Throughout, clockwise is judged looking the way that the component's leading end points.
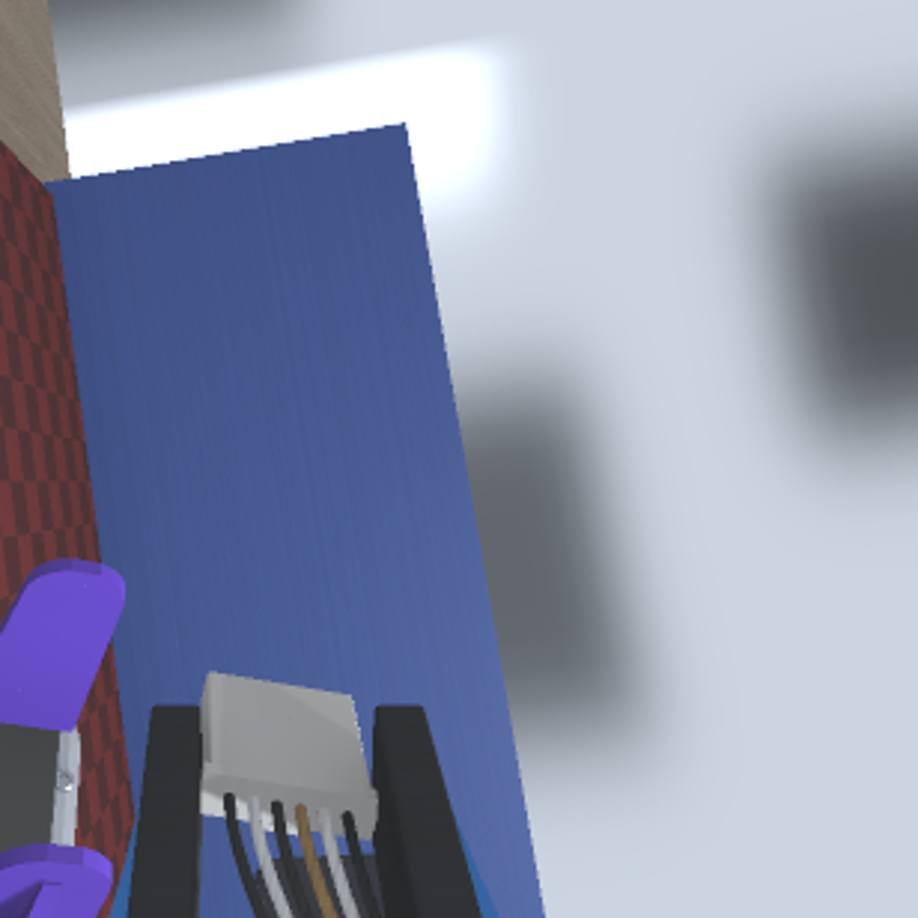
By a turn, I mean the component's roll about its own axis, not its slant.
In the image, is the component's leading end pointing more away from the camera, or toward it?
Away
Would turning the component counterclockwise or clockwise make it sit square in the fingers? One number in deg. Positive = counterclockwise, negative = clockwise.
12
